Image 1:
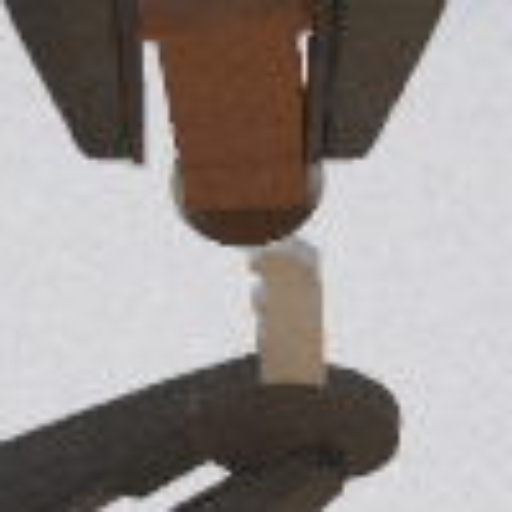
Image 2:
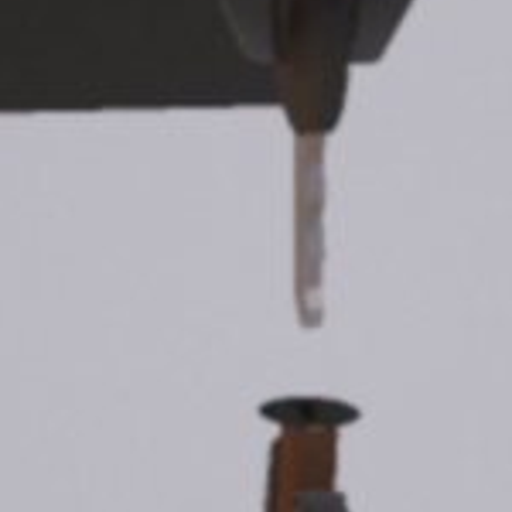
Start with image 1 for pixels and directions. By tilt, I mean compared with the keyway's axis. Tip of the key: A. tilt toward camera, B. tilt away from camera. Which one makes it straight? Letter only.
A

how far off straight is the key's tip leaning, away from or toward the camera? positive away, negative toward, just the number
+2.5°

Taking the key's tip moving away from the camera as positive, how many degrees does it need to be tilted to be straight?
-2.5°

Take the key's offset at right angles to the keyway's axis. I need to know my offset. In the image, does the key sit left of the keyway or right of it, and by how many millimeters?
Right of it, 2.0 mm
